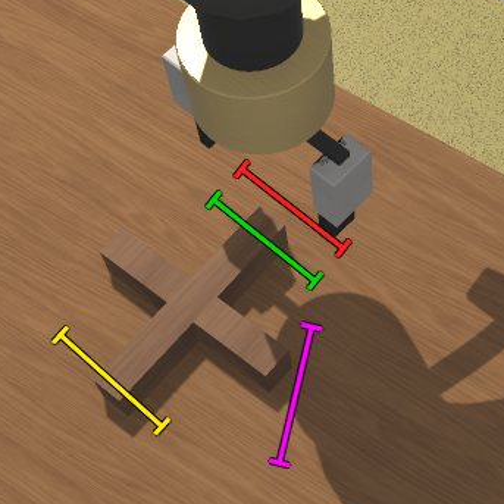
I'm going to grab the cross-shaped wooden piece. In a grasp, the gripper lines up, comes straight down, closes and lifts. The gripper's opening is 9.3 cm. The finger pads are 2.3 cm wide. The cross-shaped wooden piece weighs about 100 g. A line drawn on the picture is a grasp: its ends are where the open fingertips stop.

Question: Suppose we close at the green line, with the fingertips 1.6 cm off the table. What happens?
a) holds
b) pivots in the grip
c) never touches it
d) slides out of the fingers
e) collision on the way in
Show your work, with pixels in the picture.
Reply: Open fingertips: (213, 199) and (315, 281)
Way in: clear.
The fingers overlap it by 1.2 cm from their tips.
Width at the pads: 2.2 cm
Once gripped, the pads press on it head-on.
Weight: about 100 g
Center of mass: (195, 309), 6.5 cm horizontally from the middle of where it's gripped
The pads can hold that.
Answer: a
